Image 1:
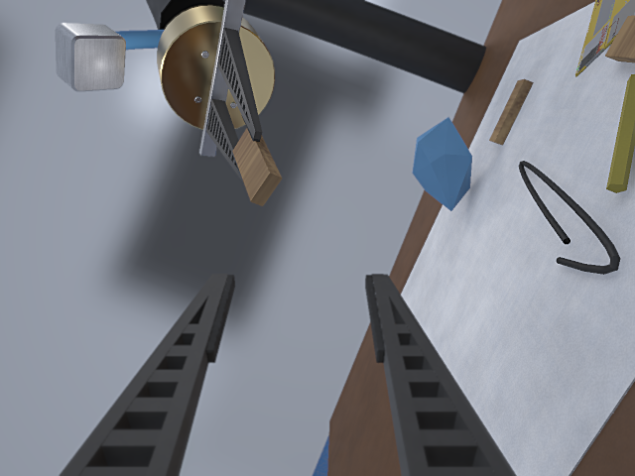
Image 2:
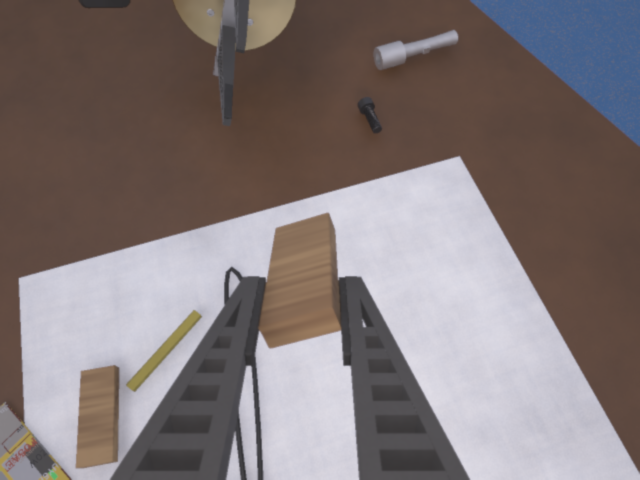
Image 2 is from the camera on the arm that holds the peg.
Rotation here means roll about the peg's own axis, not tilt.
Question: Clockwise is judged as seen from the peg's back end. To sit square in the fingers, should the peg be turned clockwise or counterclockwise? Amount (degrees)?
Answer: 19 degrees clockwise
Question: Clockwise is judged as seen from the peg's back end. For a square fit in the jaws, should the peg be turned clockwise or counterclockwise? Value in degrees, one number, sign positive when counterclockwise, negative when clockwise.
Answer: -19
